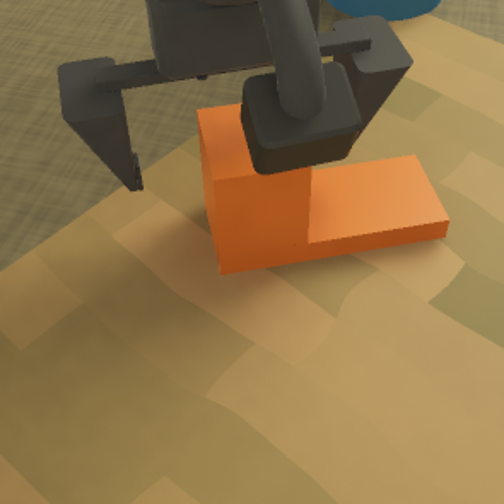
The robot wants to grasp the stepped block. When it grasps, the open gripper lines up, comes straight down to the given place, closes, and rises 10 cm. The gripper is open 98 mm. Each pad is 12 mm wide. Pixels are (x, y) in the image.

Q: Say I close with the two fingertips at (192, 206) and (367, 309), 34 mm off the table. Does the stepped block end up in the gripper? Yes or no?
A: No
